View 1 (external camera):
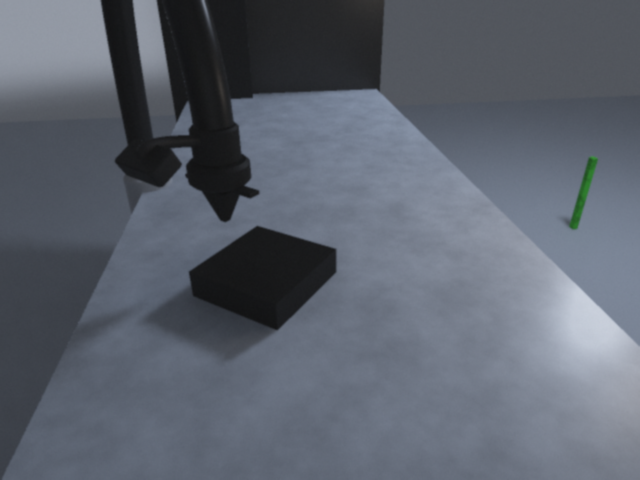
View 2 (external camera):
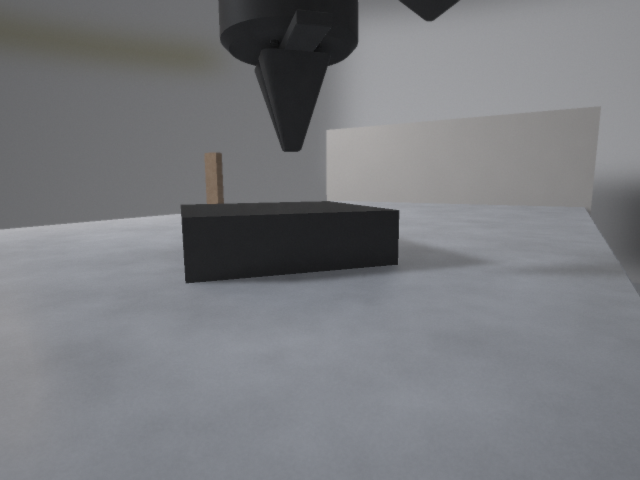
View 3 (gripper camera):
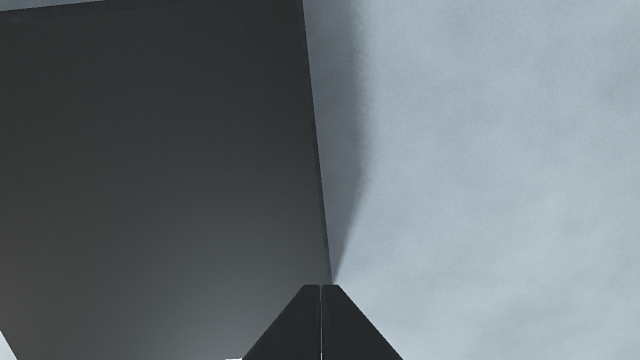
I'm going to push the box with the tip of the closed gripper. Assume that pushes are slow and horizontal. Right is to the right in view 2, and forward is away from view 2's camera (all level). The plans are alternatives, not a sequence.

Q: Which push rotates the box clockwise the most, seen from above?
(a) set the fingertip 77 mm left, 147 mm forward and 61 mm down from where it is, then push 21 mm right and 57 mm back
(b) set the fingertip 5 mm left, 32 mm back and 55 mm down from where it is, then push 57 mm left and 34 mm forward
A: (b)

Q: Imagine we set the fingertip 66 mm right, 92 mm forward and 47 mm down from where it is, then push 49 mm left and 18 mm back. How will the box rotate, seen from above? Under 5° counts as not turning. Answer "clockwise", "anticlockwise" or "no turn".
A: no turn

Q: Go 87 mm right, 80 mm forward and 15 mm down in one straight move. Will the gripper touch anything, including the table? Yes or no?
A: No

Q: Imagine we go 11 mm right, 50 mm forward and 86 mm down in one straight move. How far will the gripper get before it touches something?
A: About 45 mm

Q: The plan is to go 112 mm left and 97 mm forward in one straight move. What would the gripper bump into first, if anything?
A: Nothing

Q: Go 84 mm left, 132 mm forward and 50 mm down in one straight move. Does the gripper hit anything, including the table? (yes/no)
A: yes

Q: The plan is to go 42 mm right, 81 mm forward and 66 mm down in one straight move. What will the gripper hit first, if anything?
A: The box
